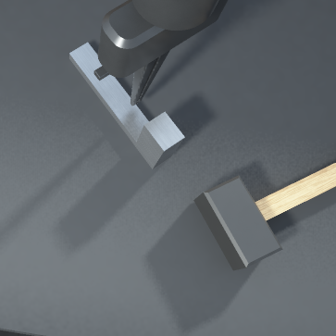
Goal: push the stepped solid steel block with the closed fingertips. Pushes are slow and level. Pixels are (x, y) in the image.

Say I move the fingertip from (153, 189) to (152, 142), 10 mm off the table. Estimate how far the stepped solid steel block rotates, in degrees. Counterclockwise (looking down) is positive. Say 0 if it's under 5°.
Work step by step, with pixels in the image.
In the image, it goes mostly up.
The center of mass is at (136, 119). Projected to the push's height, it's at (135, 123).
The push's line passes right of the center of mass.
Pushing up, right of the center of mass, turns it counterclockwise.
Answer: 11
